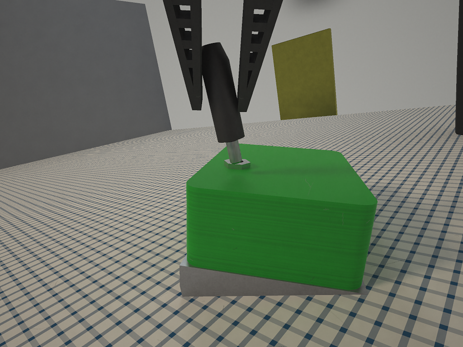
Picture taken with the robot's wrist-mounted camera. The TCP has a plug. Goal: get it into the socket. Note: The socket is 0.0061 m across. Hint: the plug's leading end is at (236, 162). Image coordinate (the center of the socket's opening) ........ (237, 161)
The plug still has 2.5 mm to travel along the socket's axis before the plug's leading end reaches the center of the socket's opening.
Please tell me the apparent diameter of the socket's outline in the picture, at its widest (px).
12 px

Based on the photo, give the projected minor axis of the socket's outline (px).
3 px

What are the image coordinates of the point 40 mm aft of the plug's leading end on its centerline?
(216, 69)

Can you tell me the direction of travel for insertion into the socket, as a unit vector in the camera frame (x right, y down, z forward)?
[-0.04, 0.96, 0.28]

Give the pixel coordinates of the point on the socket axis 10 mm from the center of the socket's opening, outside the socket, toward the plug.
(238, 141)

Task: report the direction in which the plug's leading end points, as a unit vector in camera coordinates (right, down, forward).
[0.21, 0.93, 0.29]

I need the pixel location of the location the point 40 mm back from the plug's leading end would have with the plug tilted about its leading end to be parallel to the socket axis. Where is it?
(240, 67)

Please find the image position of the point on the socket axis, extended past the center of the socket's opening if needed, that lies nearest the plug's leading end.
(237, 156)

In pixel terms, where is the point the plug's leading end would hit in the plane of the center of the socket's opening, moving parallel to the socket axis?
(236, 168)

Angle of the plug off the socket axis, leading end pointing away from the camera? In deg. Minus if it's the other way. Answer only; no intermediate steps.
+1

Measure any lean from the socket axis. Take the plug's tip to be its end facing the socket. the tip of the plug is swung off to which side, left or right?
right

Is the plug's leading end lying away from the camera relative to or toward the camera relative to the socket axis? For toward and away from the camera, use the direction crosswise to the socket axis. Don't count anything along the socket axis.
toward

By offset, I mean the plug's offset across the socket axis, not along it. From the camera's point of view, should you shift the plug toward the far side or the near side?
The far side
